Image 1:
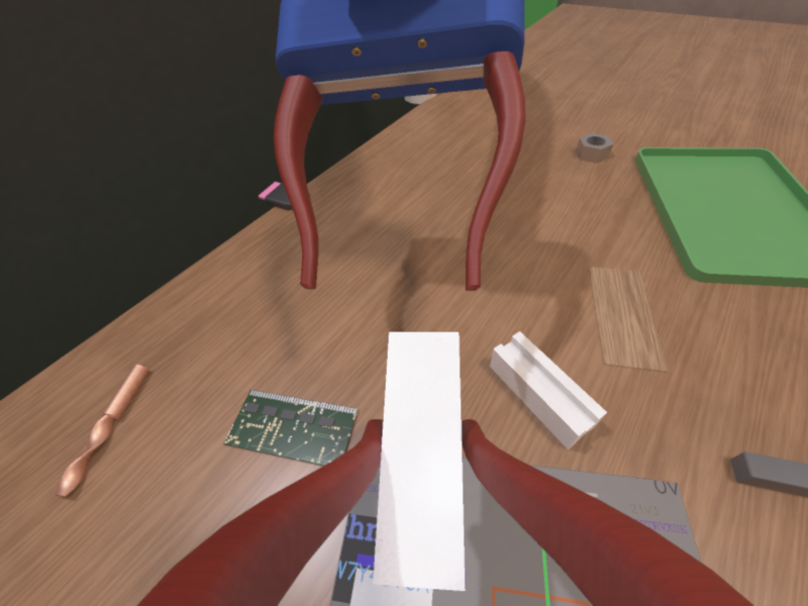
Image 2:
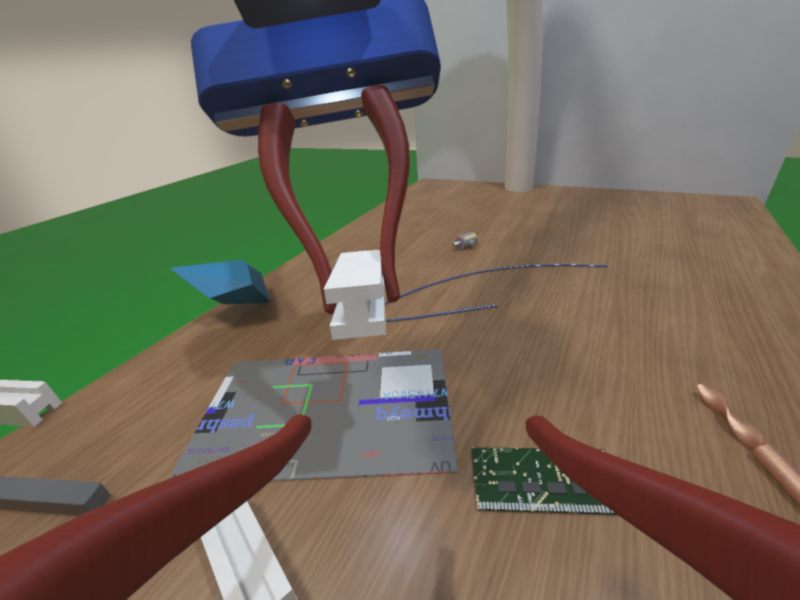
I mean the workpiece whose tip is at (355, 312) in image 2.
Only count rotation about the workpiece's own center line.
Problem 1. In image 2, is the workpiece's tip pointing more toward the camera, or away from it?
Toward
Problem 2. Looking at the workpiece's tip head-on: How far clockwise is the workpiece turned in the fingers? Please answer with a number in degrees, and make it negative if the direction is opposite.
5.0
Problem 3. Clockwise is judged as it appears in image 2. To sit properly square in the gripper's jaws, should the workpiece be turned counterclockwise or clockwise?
Counterclockwise
